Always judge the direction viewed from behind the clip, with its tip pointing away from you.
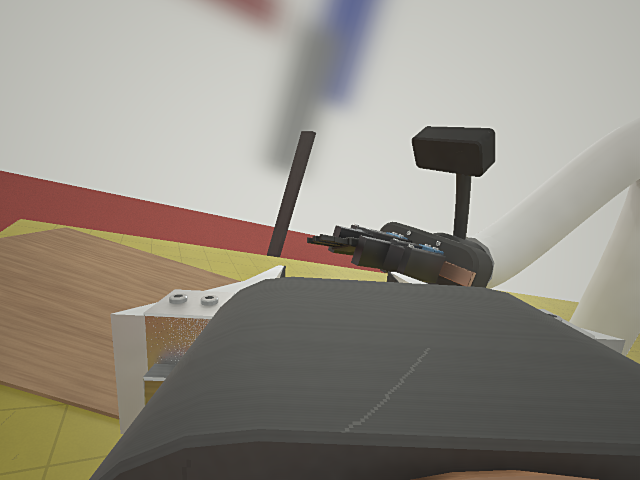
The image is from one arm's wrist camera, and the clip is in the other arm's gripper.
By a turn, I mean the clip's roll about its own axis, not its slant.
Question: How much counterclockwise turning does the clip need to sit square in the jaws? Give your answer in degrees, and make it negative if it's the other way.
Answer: 27.0
